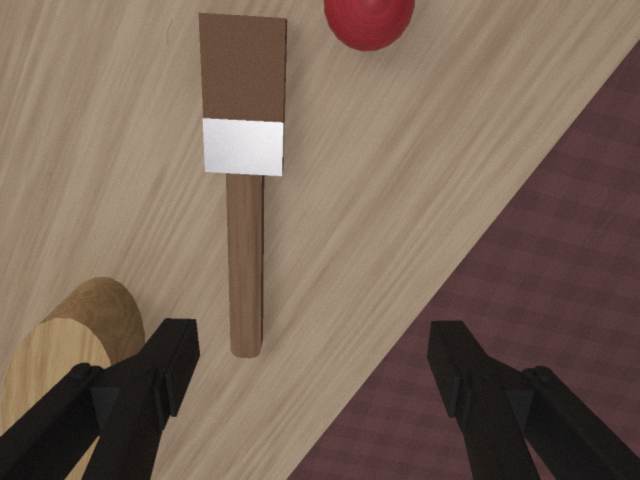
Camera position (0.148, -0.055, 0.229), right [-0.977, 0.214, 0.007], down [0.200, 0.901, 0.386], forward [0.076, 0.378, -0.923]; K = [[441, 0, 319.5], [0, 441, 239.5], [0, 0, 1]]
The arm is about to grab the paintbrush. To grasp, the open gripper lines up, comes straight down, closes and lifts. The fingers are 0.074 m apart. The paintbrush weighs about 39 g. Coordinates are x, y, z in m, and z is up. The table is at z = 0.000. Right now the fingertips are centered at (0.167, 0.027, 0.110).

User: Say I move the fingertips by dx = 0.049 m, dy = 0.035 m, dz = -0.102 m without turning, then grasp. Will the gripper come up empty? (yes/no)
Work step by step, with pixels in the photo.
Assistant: Open fingertips: (180, 298) and (309, 299)
Their height above the table: 0.009 m
Way in: clear.
The fingers overlap it by 0.003 m from their tips.
Width at the pads: 0.018 m
Once gripped, the pads press on it head-on.
Weight: about 39 g
Center of mass: (245, 181), 0.069 m horizontally from the middle of where it's gripped
The pads can hold that.
Answer: no

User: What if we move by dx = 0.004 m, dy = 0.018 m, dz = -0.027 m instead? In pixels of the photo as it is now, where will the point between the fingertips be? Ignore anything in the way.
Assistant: (313, 336)

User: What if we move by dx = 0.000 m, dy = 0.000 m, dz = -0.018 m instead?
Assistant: (314, 308)

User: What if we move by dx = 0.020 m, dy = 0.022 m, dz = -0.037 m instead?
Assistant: (279, 337)

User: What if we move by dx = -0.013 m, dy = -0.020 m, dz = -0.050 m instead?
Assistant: (334, 220)

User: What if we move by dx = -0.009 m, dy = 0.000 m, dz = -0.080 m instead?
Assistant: (332, 237)

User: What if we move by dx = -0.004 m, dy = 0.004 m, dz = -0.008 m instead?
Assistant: (327, 331)

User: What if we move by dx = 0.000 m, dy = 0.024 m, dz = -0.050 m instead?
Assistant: (326, 315)

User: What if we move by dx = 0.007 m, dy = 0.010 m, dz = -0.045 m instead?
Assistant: (303, 298)
